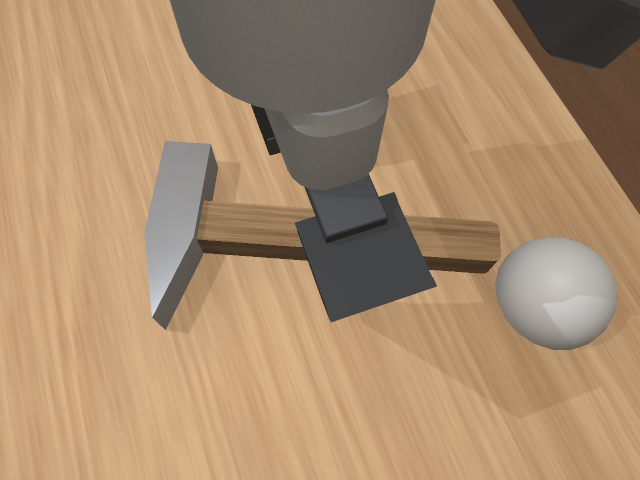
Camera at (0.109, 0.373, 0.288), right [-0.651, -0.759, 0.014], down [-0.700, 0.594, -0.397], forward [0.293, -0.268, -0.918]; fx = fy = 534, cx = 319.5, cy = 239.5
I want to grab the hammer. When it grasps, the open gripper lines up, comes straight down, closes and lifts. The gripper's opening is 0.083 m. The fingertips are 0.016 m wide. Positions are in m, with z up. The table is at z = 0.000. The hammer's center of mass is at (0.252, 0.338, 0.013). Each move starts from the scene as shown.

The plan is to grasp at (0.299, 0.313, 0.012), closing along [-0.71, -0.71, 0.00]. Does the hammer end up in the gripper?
No.

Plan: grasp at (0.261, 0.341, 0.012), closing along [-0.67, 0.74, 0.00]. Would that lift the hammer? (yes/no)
no
